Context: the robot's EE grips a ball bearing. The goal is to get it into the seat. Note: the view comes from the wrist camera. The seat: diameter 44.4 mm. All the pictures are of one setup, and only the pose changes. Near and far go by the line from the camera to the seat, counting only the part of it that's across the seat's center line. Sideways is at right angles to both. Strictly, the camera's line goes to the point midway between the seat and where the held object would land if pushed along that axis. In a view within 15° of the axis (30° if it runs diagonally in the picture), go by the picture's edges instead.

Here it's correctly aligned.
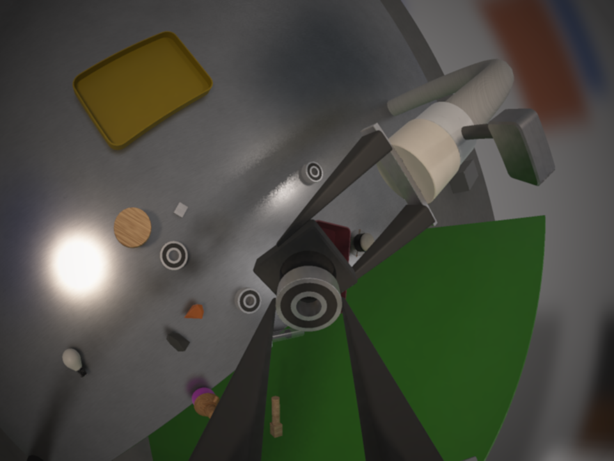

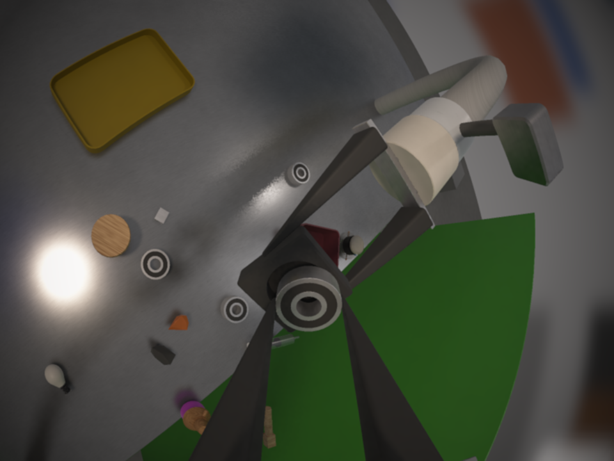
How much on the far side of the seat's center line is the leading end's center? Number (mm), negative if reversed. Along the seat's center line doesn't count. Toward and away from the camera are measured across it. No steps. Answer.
3

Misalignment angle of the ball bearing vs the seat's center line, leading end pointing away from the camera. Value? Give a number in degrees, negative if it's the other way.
0

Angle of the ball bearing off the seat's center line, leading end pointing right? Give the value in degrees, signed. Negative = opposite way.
3

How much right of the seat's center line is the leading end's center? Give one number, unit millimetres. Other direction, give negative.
7
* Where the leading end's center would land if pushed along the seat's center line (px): (308, 291)
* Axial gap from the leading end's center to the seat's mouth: 2 mm

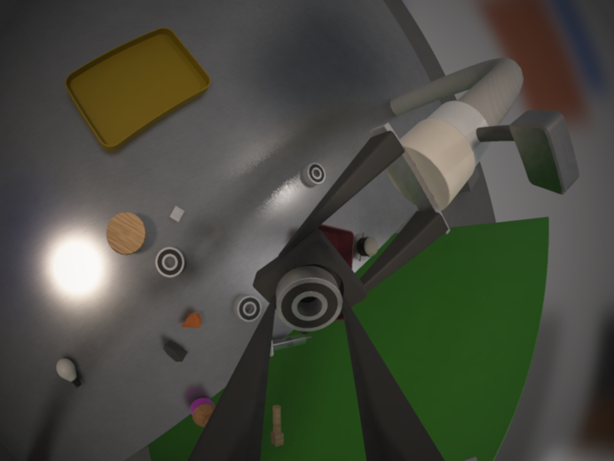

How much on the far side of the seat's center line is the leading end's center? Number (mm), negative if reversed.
0

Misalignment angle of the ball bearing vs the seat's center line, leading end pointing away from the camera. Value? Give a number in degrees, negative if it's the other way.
0

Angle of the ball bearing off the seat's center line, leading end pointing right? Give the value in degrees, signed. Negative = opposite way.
-5

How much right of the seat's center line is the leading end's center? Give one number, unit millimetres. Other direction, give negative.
-4
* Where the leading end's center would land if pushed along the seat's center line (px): (307, 291)
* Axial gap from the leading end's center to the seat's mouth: 2 mm

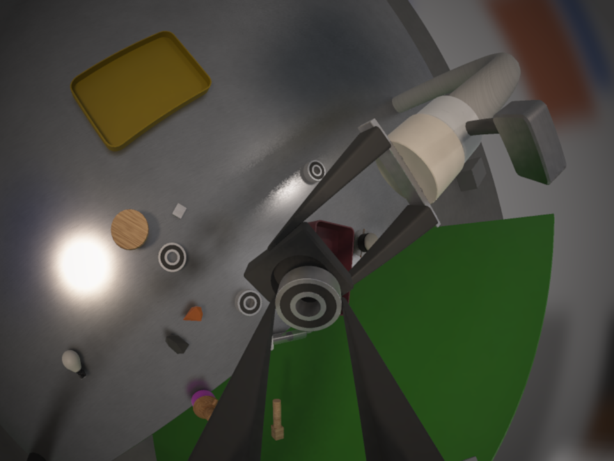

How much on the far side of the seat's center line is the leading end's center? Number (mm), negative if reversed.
1

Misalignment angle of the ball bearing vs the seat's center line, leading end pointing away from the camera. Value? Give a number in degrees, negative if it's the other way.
-1

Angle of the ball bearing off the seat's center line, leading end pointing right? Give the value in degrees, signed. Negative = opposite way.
3

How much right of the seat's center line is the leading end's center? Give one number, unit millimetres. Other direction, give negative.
7
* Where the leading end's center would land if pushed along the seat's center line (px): (309, 283)
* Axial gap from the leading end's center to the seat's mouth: 12 mm

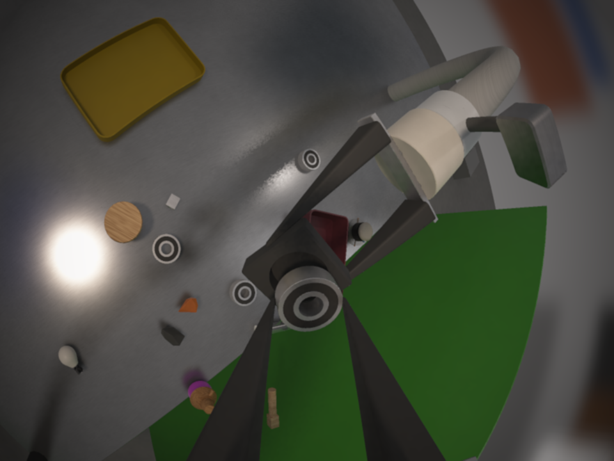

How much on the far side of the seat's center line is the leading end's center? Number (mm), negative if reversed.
3

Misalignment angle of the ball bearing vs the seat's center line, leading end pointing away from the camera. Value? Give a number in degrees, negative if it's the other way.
3

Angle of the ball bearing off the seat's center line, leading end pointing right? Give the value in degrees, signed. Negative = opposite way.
-11

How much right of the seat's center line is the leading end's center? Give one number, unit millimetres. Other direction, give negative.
5
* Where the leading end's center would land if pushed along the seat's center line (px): (305, 282)
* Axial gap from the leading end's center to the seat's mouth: 14 mm

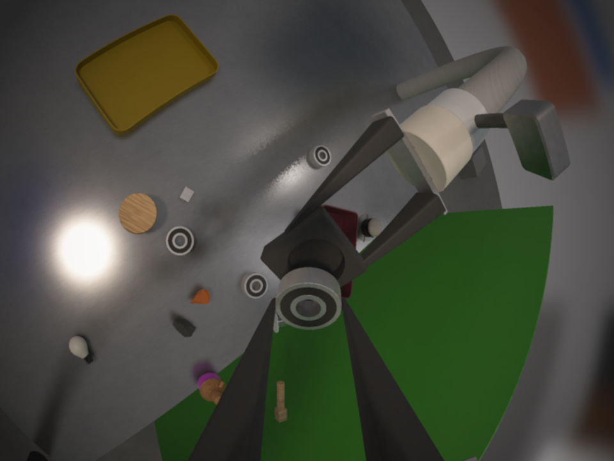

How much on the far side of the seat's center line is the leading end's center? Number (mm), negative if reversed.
7

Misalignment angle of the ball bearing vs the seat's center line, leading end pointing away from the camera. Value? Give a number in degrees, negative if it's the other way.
-4

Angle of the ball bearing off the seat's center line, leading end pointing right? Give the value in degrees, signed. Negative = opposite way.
2

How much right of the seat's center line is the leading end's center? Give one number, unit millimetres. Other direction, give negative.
-5
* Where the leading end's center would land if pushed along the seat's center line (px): (309, 272)
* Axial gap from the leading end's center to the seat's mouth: 25 mm

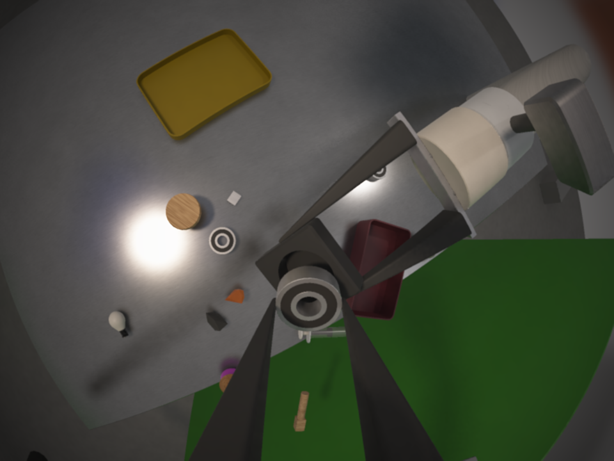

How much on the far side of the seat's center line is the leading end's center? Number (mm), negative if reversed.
1

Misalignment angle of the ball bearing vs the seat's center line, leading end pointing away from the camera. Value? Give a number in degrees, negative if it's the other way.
11

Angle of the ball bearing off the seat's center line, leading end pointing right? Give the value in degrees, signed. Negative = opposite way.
-17

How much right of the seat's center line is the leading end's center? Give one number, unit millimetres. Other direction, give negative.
7
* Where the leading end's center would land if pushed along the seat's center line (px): (313, 284)
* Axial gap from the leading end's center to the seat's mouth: 12 mm

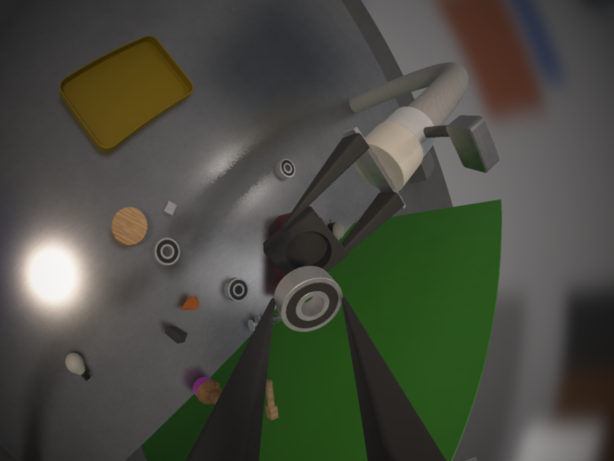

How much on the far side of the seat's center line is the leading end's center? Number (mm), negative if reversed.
-9

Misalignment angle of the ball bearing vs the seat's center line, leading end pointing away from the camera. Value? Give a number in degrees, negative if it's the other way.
-4

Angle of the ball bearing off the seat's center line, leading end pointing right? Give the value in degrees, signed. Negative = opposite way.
-11

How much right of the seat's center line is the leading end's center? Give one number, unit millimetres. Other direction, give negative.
-15
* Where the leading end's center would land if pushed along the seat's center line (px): (291, 250)
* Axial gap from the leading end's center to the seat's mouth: 72 mm
